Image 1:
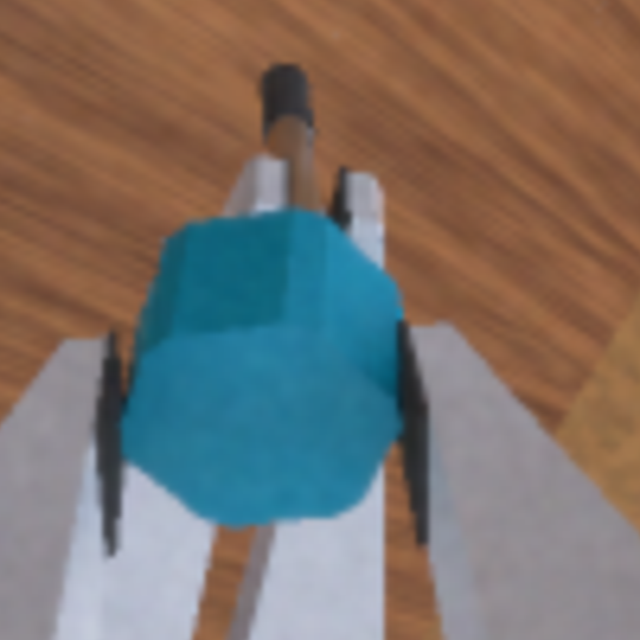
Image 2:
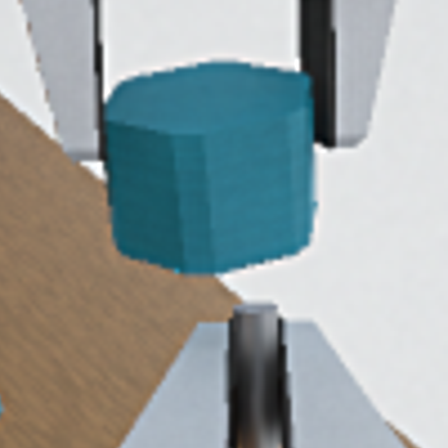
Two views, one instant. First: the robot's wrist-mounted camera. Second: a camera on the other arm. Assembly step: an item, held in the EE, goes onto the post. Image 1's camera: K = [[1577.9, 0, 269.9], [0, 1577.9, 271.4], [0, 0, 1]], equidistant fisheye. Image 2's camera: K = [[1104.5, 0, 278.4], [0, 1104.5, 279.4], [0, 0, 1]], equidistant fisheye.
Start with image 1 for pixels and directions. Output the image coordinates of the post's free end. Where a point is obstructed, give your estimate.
(307, 286)
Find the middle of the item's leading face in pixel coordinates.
(269, 310)
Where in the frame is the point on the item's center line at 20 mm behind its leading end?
(257, 427)
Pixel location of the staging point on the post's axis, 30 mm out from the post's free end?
(319, 396)
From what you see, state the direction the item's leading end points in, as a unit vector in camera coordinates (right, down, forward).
[0.06, -0.61, 0.79]
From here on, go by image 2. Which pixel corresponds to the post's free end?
(255, 307)
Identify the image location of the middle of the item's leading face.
(217, 227)
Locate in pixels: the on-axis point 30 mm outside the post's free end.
(249, 104)
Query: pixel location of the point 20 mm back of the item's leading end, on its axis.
(206, 99)
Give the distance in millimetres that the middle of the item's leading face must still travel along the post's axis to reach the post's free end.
12.0 mm
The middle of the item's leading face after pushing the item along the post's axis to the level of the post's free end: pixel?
(220, 306)
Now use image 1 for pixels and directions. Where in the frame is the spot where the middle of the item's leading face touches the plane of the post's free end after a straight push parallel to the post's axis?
(267, 271)
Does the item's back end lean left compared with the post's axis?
Yes
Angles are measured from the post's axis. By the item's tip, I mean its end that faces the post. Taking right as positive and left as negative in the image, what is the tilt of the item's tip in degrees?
6.2°
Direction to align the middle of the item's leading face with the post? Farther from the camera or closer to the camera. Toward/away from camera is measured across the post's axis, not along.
Farther
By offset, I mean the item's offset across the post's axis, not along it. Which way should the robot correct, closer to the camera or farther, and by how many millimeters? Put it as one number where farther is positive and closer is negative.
+2.5 mm
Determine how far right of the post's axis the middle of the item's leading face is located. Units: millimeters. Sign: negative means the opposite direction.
-4.8
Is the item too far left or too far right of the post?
left
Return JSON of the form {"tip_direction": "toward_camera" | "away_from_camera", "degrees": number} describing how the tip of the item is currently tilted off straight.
{"tip_direction": "toward_camera", "degrees": 14.6}
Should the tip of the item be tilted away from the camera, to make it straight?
Yes
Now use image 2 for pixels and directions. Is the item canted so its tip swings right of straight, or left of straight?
Right
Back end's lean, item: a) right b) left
b
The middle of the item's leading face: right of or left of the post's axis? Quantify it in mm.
Left, 5.2 mm
